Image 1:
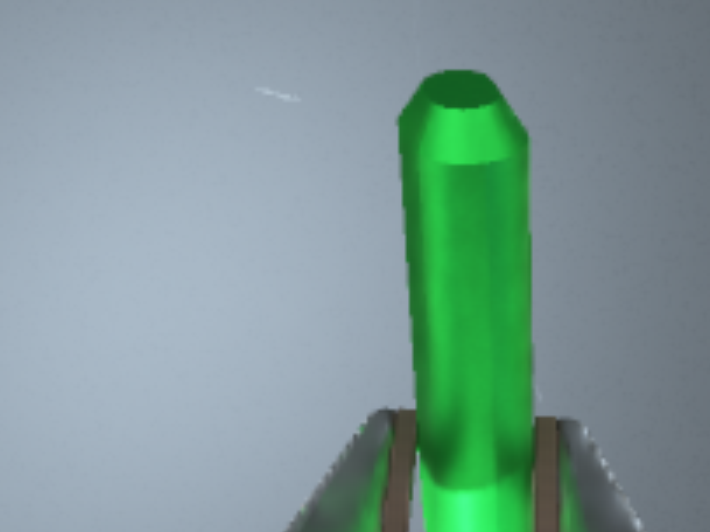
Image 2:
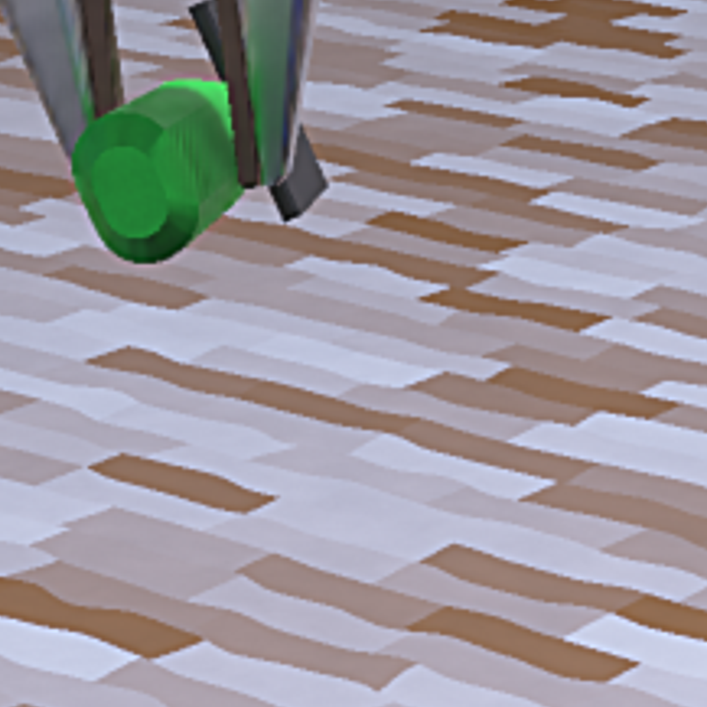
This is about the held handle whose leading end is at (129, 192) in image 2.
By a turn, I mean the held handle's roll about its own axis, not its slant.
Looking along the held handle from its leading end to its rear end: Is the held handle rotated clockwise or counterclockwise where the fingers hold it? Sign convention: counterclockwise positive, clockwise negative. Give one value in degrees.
17.2

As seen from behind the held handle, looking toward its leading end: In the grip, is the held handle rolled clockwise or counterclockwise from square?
Clockwise

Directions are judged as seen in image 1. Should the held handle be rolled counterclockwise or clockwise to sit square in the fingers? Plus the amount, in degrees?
Clockwise, 17.2°
